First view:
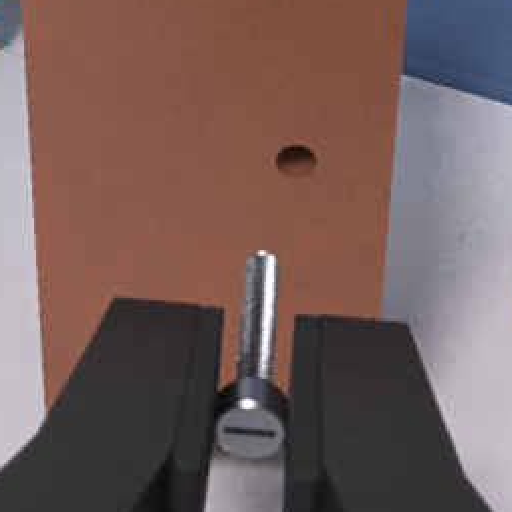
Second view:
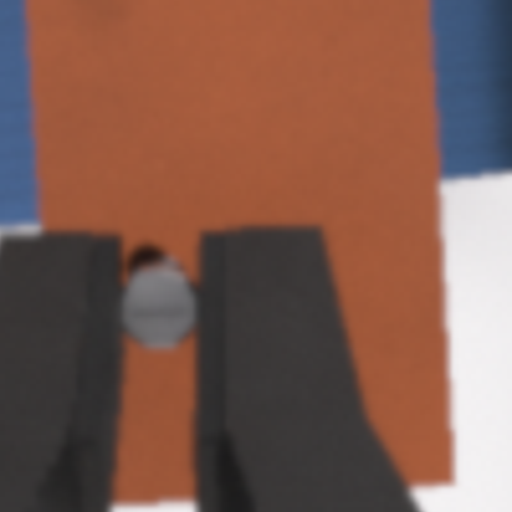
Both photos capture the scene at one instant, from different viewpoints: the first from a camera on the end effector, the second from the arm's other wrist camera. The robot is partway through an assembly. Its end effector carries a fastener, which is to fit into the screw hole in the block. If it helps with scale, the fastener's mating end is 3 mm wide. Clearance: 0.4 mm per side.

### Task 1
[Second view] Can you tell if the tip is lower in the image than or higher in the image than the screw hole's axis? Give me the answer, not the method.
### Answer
higher
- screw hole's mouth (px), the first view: (296, 162)
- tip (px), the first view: (263, 264)
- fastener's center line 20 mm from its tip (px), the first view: (250, 423)
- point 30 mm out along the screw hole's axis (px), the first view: (283, 377)
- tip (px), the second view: (168, 277)
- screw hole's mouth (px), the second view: (147, 266)
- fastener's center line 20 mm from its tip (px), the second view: (159, 307)
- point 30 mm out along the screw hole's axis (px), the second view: (130, 309)
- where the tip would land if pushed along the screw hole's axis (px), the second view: (174, 257)
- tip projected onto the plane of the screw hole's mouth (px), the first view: (271, 166)
